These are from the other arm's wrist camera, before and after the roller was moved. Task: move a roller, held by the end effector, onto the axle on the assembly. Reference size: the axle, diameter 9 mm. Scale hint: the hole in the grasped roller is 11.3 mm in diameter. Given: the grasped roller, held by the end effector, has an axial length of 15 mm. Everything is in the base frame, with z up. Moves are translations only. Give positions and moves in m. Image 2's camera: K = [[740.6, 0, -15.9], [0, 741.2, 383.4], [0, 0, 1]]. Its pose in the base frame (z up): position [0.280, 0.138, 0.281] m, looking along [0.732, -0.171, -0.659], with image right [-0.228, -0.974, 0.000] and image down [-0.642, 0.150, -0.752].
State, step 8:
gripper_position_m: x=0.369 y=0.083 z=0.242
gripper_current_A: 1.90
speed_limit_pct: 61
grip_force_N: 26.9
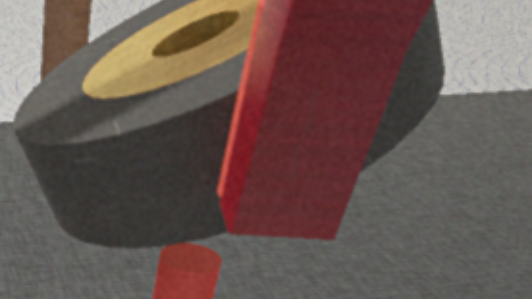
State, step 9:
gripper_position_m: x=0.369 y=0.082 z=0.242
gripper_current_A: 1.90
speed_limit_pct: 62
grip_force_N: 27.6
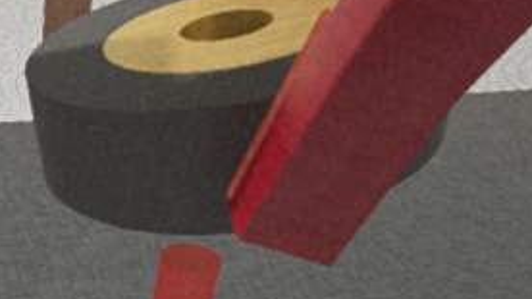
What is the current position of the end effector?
x=0.369 y=0.082 z=0.242

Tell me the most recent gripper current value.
1.90 A

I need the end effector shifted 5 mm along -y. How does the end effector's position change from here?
x=0.000 y=-0.005 z=0.000
